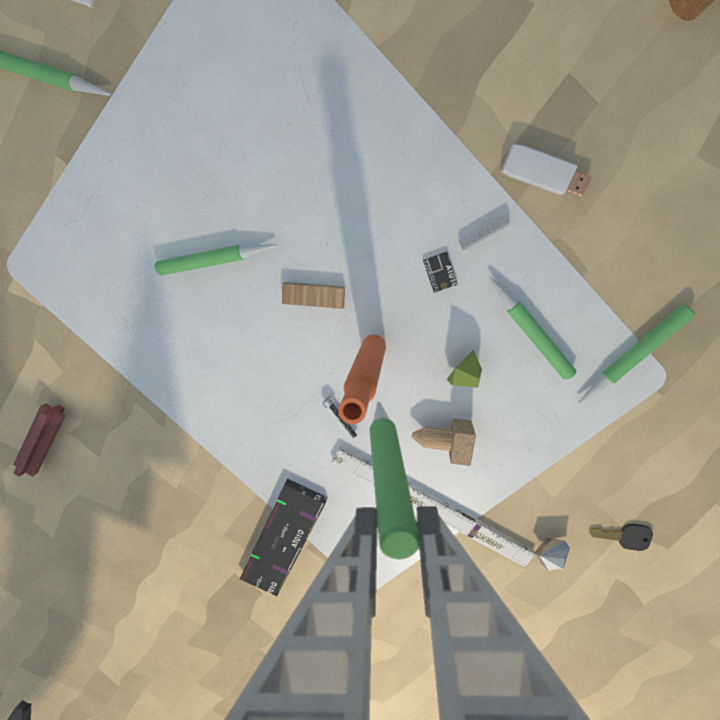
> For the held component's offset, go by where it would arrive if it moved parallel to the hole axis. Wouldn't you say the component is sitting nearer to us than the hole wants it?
Yes
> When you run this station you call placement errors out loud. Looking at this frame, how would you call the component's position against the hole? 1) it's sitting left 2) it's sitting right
2
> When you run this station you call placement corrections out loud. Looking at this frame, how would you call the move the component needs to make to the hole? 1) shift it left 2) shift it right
1
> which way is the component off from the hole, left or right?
right
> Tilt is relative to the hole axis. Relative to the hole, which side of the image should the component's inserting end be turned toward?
Right
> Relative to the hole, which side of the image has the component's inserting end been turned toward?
Left
